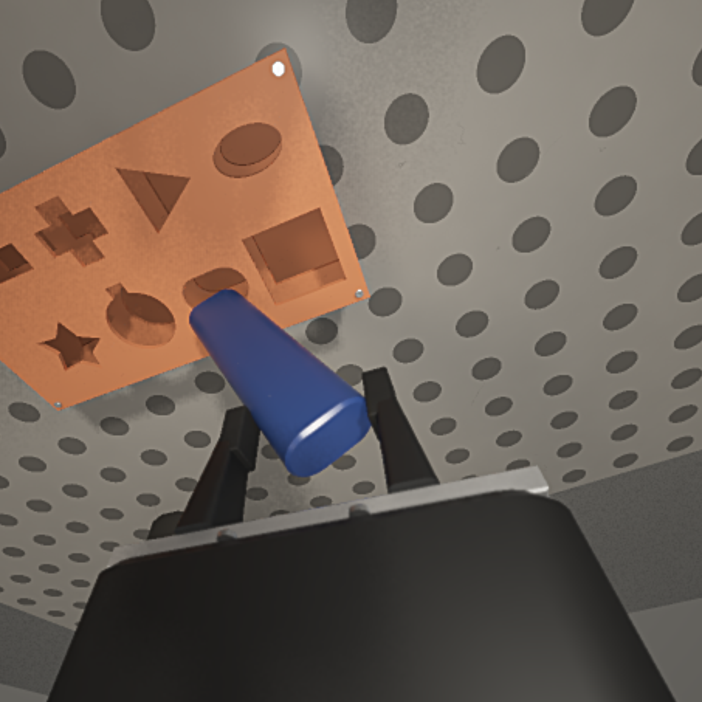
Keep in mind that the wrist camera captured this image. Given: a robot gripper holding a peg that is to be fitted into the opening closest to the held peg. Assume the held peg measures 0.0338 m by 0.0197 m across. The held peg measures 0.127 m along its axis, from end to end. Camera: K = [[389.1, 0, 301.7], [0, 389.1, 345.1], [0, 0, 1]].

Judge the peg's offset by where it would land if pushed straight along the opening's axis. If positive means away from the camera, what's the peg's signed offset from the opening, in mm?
+7 mm
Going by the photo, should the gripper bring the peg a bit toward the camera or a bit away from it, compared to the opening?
A bit toward the camera, 7 mm.
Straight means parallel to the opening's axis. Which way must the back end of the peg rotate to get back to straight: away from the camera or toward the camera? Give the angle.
Away from the camera, 19°
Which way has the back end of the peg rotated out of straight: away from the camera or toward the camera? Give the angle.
Toward the camera, 19°
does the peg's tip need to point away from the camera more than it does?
no
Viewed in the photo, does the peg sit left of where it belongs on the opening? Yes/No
No
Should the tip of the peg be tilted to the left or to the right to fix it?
The tip should be tilted to the right.
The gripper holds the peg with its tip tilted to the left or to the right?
The tip is tilted to the left.
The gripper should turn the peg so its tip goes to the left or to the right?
So the tip goes to the right.
